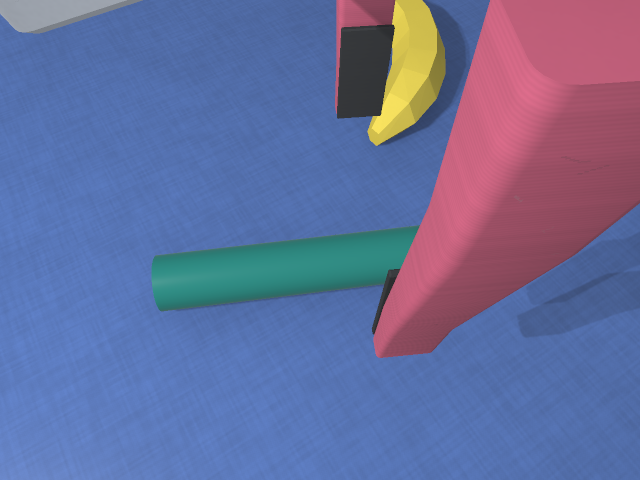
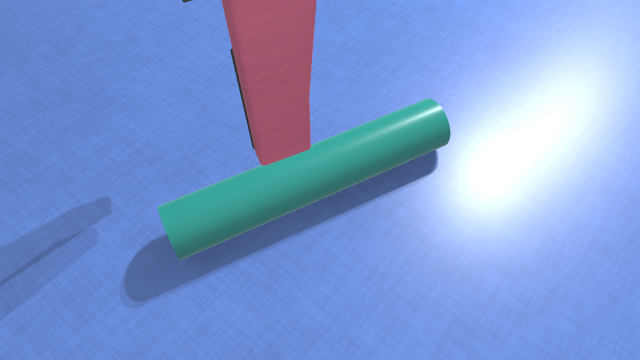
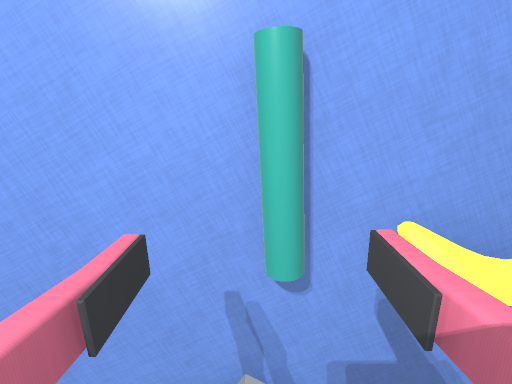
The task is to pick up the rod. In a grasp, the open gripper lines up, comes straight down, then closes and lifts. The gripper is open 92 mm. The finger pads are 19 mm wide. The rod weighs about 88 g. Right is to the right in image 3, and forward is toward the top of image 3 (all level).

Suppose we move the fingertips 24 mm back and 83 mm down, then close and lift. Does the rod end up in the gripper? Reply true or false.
true

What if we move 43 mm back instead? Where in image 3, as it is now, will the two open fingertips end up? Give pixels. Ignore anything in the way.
(158, 338) and (357, 334)

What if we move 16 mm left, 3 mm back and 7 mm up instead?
(102, 269) and (334, 264)
